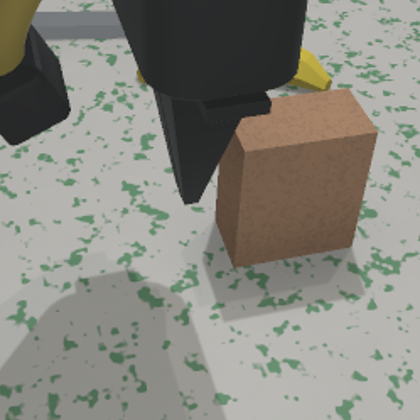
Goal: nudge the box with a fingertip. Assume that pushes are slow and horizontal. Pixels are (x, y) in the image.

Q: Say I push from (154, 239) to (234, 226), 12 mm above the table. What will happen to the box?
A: It slides along with almost no turn.
